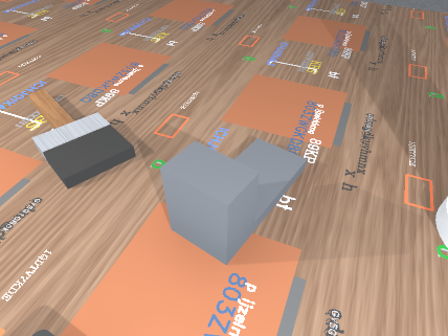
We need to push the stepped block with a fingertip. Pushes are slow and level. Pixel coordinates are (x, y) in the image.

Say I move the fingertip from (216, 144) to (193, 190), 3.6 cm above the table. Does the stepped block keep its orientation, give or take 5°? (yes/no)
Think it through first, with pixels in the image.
In the image, it goes mostly down.
The center of mass is at (227, 194). Projected to the push's height, it's at (227, 182).
The push's line passes left of the center of mass.
Pushing down, left of the center of mass, turns it counterclockwise.
Answer: no
